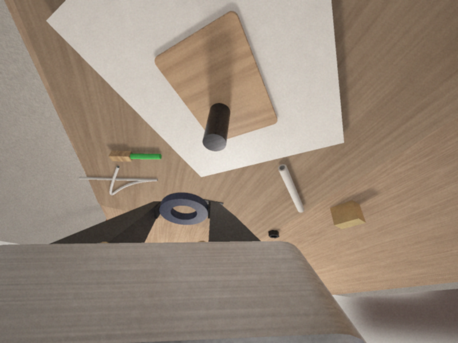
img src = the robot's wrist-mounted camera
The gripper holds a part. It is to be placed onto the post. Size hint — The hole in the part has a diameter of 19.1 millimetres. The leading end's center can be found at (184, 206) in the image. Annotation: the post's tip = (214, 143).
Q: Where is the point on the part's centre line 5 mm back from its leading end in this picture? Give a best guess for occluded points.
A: (184, 212)

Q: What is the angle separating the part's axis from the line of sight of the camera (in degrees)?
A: 57

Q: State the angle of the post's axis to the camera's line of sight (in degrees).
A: 46

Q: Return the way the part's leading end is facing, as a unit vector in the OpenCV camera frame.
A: [-0.01, -0.72, 0.70]

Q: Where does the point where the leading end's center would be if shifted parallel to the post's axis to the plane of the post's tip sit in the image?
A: (195, 162)

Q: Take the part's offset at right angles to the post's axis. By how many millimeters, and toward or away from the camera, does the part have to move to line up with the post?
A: 28.6 mm toward the camera.

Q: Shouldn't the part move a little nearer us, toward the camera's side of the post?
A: Yes

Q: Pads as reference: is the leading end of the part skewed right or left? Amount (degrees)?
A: Hard to tell from this view: somewhere between 10° left and 20° right. I'd look again from closer, or from another side.

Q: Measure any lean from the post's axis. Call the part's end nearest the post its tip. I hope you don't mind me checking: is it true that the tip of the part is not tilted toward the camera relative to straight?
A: Yes

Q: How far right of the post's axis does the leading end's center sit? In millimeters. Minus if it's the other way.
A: -11.6

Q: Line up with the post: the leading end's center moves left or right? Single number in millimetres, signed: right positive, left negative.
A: 11.6

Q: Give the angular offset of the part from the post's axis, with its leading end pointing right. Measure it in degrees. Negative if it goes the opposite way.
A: -4

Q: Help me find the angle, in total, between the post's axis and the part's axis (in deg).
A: 9
